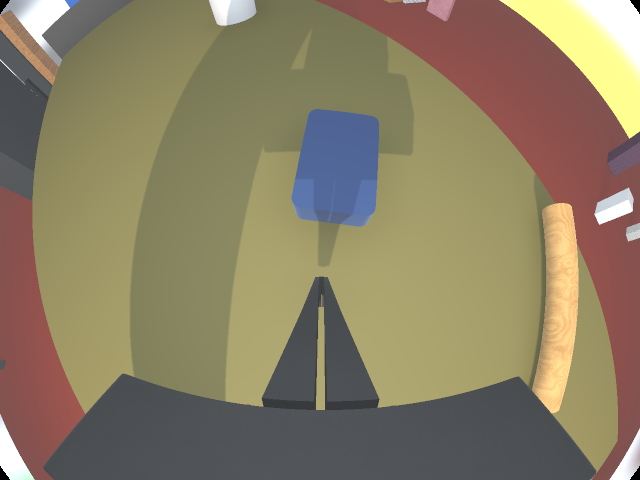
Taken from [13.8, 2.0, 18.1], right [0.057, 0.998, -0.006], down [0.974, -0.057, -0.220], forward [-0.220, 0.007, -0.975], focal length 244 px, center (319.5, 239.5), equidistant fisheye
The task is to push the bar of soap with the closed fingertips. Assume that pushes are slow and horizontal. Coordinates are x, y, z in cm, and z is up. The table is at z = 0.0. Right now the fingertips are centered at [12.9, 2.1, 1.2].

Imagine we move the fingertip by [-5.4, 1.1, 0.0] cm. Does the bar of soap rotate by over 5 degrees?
No.
